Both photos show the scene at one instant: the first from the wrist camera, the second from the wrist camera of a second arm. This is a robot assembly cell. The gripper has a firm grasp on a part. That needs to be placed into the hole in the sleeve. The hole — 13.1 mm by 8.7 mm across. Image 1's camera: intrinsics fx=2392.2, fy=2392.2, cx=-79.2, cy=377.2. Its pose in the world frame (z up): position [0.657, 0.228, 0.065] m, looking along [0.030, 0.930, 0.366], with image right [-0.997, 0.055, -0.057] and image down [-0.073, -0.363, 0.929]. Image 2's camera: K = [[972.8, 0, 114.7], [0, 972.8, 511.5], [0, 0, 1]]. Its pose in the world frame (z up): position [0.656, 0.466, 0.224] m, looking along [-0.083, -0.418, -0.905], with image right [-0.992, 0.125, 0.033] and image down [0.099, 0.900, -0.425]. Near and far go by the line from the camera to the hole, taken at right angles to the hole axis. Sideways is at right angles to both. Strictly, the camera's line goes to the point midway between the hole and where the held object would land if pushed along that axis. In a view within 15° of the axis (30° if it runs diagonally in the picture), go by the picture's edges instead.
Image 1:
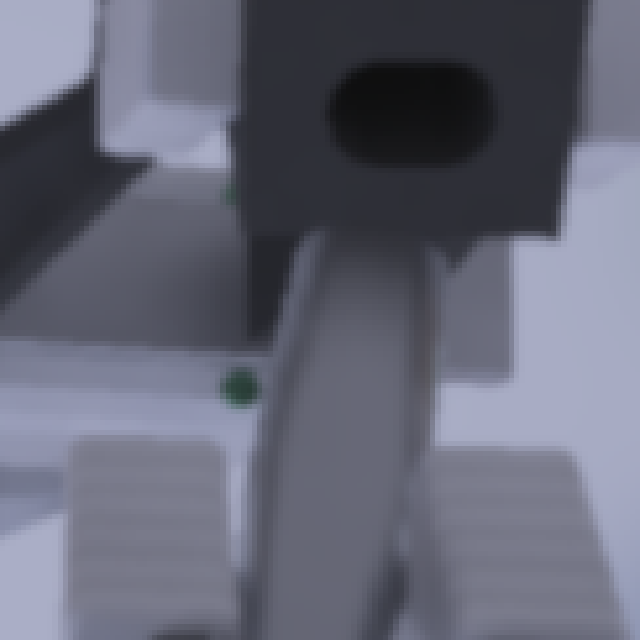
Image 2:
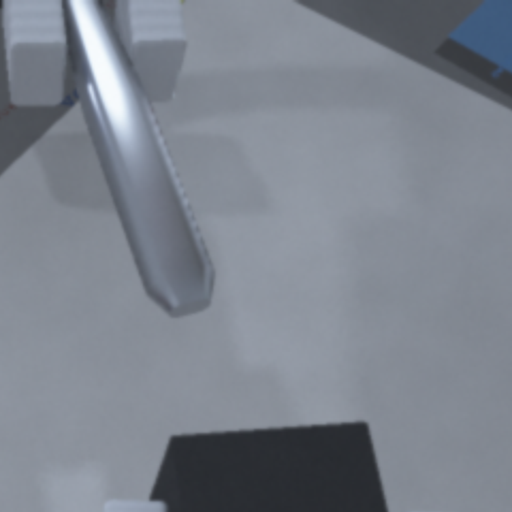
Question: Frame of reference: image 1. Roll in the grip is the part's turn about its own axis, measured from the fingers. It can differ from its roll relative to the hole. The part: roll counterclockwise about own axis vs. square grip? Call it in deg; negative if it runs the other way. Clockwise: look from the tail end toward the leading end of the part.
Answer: -4.3
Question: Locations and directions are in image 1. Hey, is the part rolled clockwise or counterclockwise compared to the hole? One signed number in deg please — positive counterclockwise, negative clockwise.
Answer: -4.3
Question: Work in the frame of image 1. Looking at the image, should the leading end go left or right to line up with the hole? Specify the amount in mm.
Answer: right, 5 mm
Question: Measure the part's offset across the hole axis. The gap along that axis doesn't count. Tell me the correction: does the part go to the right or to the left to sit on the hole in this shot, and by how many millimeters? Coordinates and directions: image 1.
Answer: To the right, 5 millimeters
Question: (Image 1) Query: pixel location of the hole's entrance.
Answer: (412, 114)
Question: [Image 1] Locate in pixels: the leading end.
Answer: (375, 247)
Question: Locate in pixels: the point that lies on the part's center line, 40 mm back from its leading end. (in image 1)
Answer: (327, 541)
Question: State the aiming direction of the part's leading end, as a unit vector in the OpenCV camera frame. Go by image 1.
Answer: [0.23, -0.44, 0.87]
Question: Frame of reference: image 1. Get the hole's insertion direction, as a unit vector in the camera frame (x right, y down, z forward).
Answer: [0.06, -0.44, 0.89]
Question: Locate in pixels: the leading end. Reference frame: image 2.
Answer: (189, 308)
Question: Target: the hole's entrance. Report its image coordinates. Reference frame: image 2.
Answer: (251, 460)
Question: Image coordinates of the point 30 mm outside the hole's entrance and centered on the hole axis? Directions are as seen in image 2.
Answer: (215, 268)
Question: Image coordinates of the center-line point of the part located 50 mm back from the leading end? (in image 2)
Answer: (88, 32)
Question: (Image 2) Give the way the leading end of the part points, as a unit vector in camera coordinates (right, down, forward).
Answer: [0.29, 0.91, -0.30]
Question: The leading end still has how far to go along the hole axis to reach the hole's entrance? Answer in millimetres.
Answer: 23 mm
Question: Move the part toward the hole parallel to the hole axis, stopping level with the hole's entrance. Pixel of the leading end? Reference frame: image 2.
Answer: (215, 458)
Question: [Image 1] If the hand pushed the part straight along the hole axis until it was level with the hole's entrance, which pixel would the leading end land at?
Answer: (343, 130)
